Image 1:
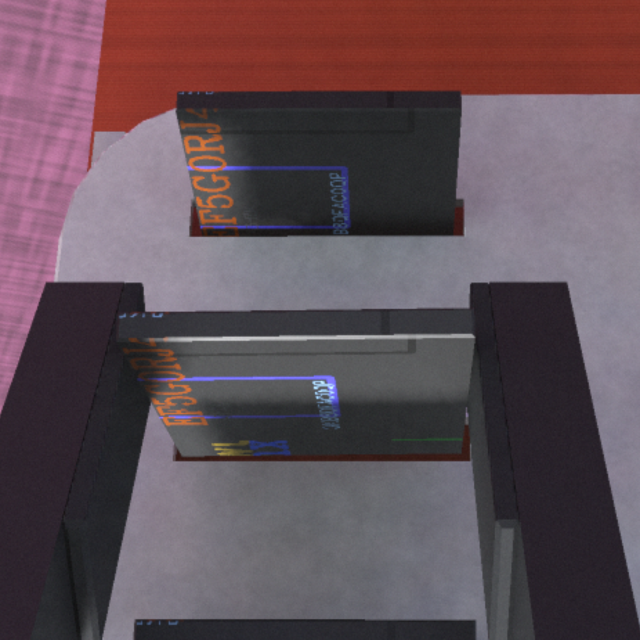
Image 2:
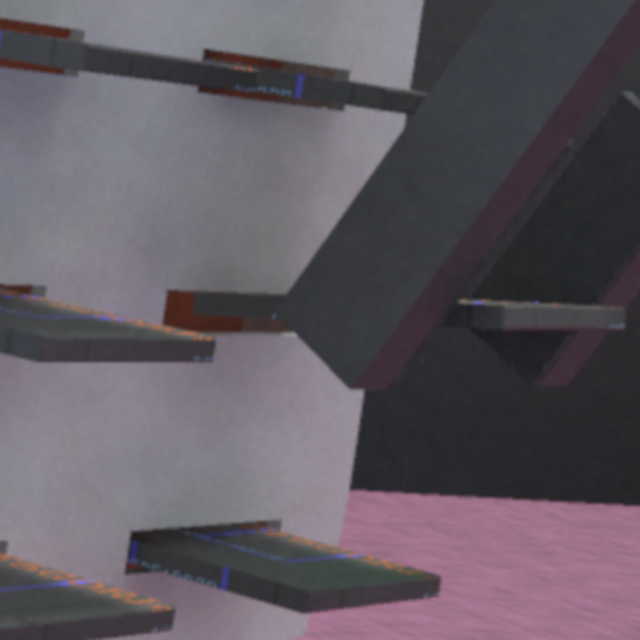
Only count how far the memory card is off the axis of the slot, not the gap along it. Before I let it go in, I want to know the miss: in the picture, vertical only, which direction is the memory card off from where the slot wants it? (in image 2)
Up
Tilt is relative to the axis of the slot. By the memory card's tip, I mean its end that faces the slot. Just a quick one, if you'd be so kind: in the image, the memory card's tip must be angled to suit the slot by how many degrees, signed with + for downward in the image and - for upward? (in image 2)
-8.2°
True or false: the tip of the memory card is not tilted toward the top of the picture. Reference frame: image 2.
True
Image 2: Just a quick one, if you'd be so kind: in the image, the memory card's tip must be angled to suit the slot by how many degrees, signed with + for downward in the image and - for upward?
-8.2°
